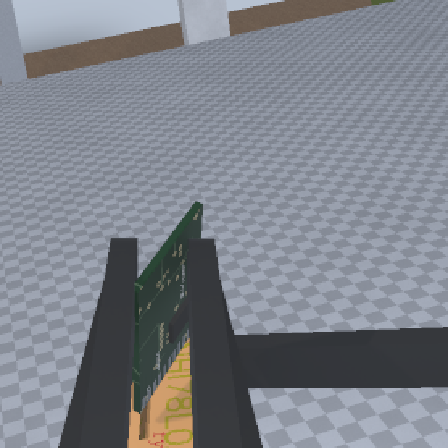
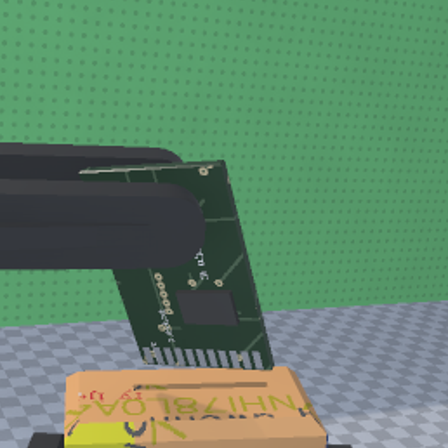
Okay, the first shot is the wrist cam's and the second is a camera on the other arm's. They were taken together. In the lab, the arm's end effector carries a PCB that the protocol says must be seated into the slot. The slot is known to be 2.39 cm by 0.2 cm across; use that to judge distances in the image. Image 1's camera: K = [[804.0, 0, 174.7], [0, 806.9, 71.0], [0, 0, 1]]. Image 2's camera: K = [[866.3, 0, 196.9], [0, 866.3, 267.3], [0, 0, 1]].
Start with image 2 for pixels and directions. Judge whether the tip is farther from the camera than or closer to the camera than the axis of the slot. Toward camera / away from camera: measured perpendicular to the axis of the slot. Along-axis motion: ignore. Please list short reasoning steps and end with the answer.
Image 2: tip at [207, 365], slot at [201, 385]
Image 1: tip at [166, 366], slot at [146, 395]
Let g be the gap along the axis, d the offset away from image 2's camera, and s the offset to the right in image 2
s ≈ 1.0 mm
In image 2 it looks 3.5 mm out along the axis: 0.89 g + 0.46 d = 3.5
In image 1 it looks 5.2 mm across the axis (right is positive): -0.94 d + 0.34 s = 5.2
Solving: g = 6.6 mm, d = -5.2 mm
Answer: closer

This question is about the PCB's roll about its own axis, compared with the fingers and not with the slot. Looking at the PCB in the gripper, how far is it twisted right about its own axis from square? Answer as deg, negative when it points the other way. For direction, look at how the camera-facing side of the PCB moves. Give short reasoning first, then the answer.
Across its tip, its midline runs from [145, 361] to [273, 368]
Square in the fingers, that would run from [140, 384] to [274, 345]
So it's rolled about 30° left
Answer: -30

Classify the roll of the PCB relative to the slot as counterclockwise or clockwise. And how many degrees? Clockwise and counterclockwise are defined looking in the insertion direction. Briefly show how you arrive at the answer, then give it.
Across its tip, its midline runs from [145, 361] to [273, 368]
Matched to the slot, that would run from [140, 384] to [274, 345]
So it's rolled about 30° clockwise
Answer: clockwise, 30°

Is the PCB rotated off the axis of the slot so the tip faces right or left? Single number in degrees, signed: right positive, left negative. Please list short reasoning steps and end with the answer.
Tip at [207, 365]
30 mm back along its center line: [162, 210]
If it were straight, that would be at [215, 192]
The difference has a component of 51.3 px left
At about 6.5 px/mm, that's 51.3 / 6.5 = 7.9 mm
Its rear end leans asin(7.9 / 30) = 15° that way, so its tip points right
Answer: 15

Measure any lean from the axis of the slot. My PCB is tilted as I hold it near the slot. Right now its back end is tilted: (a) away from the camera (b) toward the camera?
b
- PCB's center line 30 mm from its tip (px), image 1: [168, 271]
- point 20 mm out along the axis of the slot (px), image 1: [130, 315]
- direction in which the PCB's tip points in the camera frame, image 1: [-0.02, 0.80, 0.60]
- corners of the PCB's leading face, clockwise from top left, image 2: [147, 359], [274, 365], [272, 371], [144, 364]
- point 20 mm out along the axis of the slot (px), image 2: [205, 279]
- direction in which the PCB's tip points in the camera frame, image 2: [0.23, 0.83, 0.50]
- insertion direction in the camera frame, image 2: [-0.04, 0.94, 0.33]
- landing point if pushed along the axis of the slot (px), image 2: [205, 400]
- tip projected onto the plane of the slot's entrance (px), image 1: [171, 392]

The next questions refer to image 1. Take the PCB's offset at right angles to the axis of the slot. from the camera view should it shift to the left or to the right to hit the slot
to the left
